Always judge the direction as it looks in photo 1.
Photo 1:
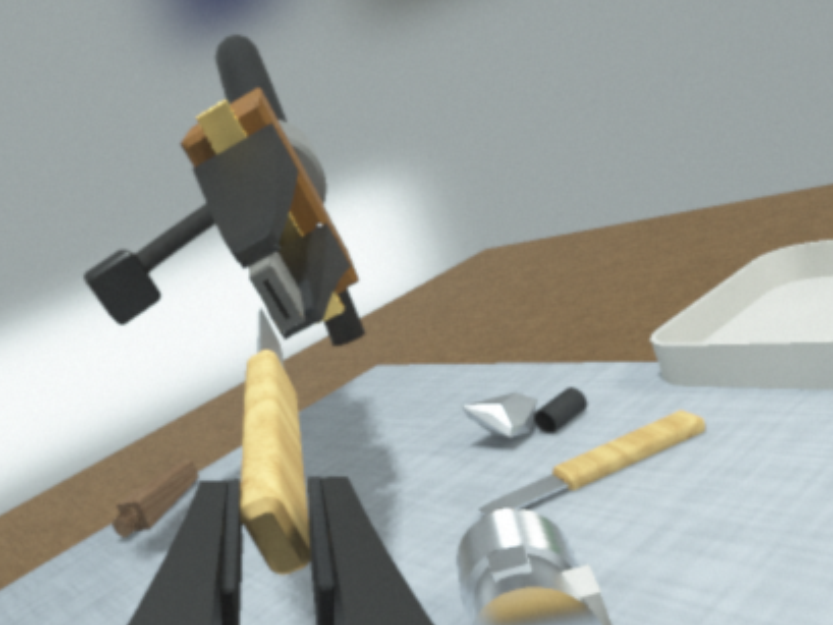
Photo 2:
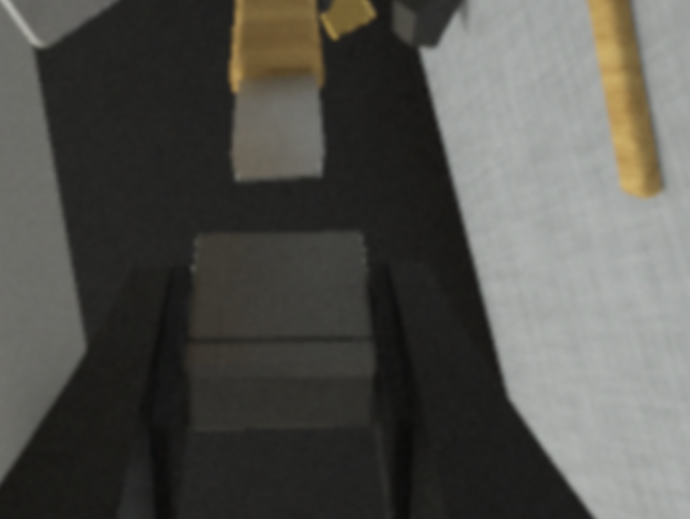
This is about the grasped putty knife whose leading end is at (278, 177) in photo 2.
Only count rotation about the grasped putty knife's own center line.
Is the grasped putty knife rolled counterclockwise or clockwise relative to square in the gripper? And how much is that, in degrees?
Counterclockwise, 25 degrees

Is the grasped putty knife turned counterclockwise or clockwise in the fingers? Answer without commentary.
Counterclockwise
